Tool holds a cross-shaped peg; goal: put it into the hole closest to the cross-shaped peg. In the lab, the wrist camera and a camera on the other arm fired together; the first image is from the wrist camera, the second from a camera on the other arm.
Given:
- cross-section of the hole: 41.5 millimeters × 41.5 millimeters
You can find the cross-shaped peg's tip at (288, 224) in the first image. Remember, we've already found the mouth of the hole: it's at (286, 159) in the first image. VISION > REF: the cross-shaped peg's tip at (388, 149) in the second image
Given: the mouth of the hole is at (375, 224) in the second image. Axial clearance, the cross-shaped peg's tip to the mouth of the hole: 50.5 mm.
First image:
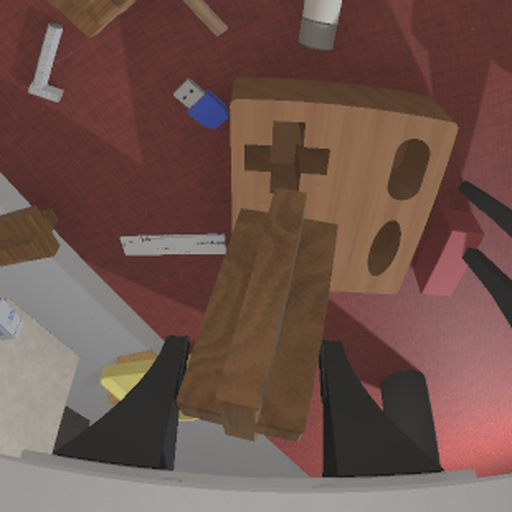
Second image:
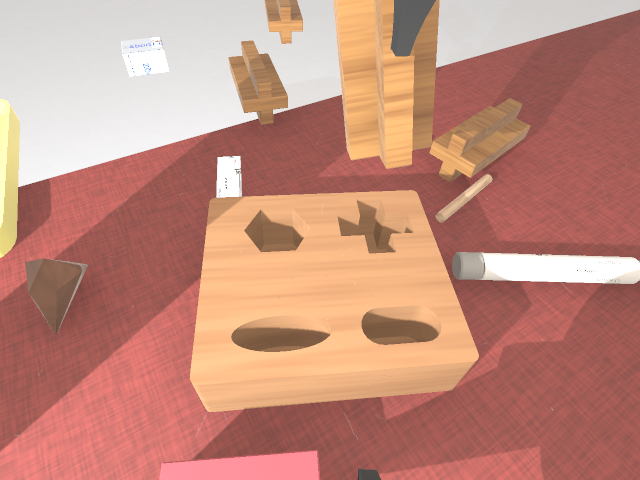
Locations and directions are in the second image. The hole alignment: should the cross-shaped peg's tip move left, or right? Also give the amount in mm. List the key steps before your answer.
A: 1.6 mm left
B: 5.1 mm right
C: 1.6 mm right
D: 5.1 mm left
Leading end at (388, 149), hole at (375, 224)
Gap along the axis ≈ 50.5 mm
Pushed straight in, it lands at (372, 222)
Its miss has a component of 2.8 px left
Scale that way ≈ 1.77 px/mm
Offset = 2.8 / 1.77 = 1.6 mm
Final answer: C
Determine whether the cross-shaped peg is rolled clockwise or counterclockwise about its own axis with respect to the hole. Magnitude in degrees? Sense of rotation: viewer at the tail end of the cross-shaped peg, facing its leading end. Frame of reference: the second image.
counterclockwise, 1 degree
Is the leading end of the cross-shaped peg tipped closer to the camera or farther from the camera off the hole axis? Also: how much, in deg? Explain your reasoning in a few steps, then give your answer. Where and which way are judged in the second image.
If it were straight, the cross-shaped peg would be seen about 55° from end-on
It's seen about 63° from end-on
Its tail end leans 63 - 55 = 8° farther from the camera, so its leading end points closer to the camera
Final answer: closer, 8 degrees
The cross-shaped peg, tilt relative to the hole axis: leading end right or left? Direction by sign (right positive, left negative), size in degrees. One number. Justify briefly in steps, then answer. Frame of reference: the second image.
Leading end at (388, 149)
50 mm back along its center line: (386, 33)
If it were straight, that would be at (411, 40)
The difference has a component of 26.7 px left
At about 2.6 px/mm, that's 26.7 / 2.6 = 10.3 mm
Its tail end leans asin(10.3 / 50) = 12° that way, so its leading end points right
Final answer: 12
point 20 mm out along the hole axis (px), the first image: (289, 181)
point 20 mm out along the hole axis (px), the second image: (380, 198)
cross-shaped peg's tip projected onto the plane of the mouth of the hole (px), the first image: (282, 161)
